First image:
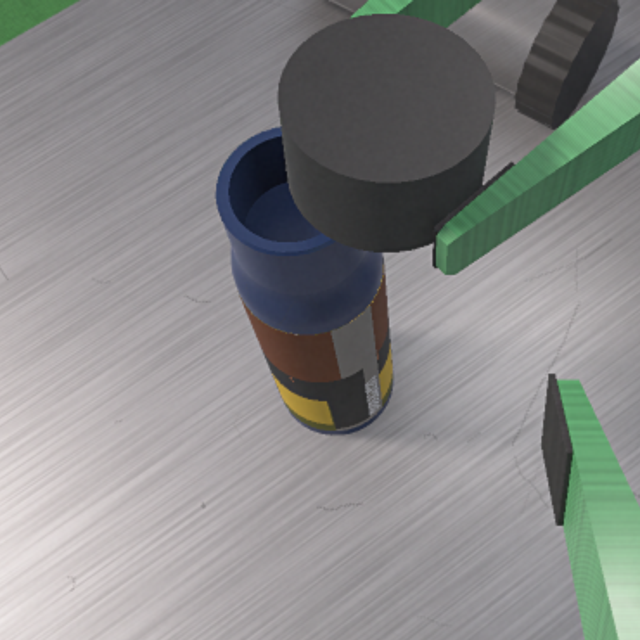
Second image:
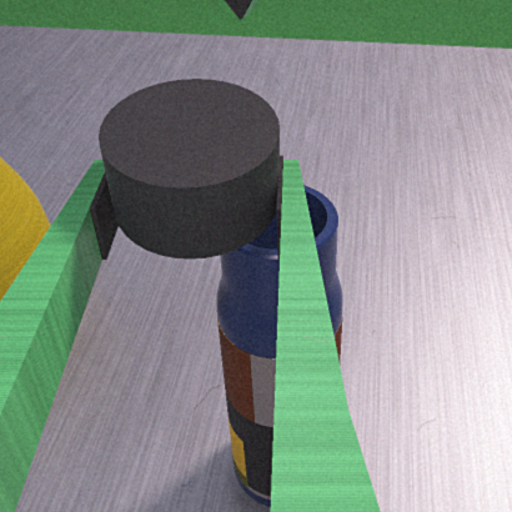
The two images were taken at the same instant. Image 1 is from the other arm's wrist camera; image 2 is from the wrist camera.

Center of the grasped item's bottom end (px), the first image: x=385, y=171
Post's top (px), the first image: x=290, y=187
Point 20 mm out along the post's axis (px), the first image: x=272, y=114
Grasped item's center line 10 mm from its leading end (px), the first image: x=386, y=127
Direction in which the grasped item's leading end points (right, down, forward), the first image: [-0.03, 0.41, 0.91]
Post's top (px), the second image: x=277, y=215
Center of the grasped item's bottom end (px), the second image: x=197, y=199
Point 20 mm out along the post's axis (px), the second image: x=275, y=135
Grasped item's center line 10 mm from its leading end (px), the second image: x=193, y=158
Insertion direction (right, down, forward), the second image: [0.00, 0.80, 0.59]
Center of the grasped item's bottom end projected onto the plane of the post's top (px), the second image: x=202, y=244
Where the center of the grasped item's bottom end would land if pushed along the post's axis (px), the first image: x=388, y=210

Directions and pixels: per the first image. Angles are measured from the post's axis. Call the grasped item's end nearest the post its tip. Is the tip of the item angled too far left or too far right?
Too far left

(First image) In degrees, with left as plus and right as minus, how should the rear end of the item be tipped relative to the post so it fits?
+4°

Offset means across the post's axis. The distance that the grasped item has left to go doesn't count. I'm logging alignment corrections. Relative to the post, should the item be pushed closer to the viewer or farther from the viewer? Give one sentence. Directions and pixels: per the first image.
It should be pushed farther from the viewer.

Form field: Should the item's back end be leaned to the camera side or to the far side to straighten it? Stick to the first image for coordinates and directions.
The back end should be leaned 5° to the camera side.
